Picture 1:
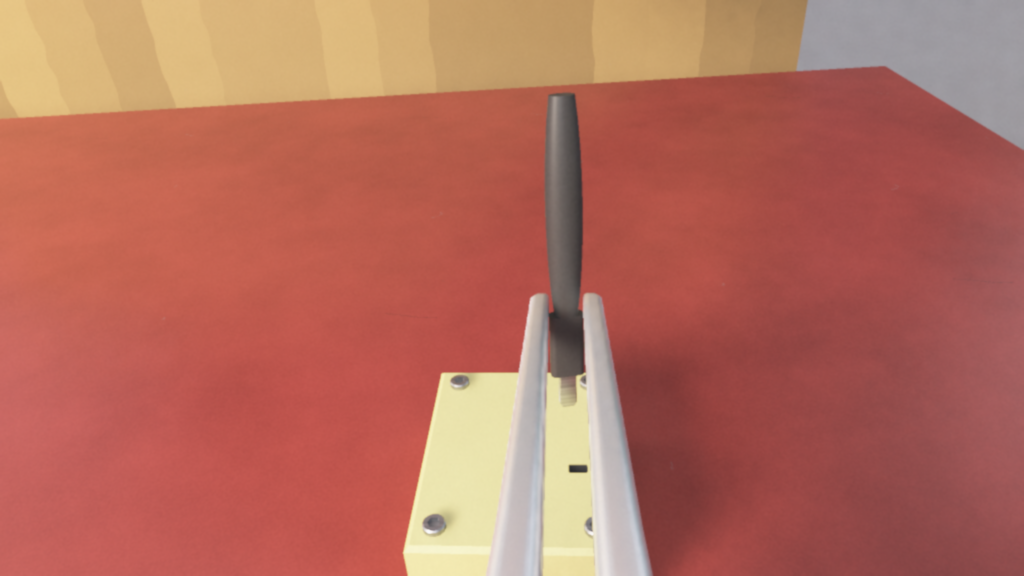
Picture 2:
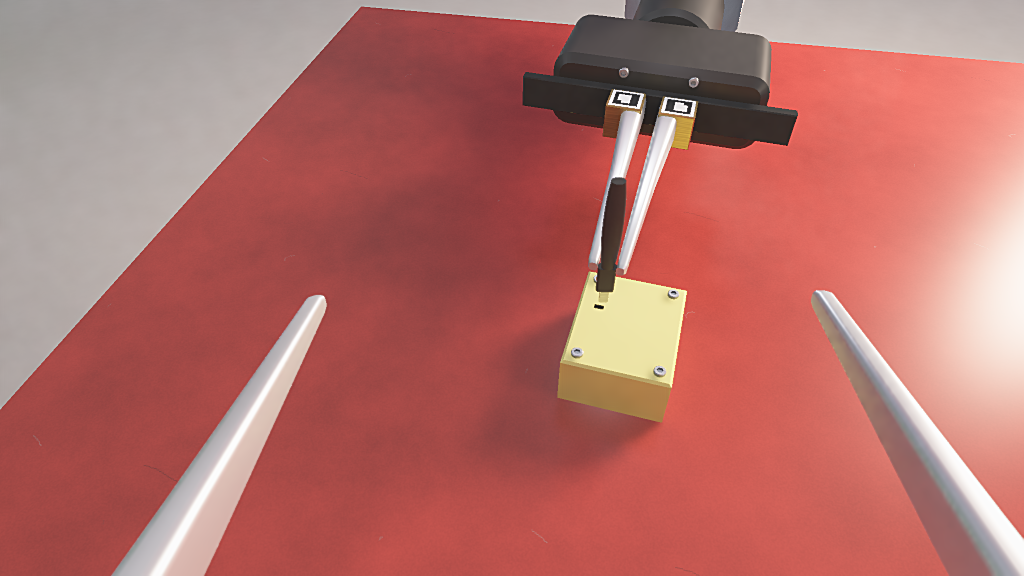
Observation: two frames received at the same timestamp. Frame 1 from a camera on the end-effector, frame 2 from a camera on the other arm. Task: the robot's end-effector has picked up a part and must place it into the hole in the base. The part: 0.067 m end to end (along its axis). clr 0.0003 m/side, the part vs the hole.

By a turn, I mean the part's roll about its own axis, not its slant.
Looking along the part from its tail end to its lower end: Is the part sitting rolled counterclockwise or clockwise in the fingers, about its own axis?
Counterclockwise
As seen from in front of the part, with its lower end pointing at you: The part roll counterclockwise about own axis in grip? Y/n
No
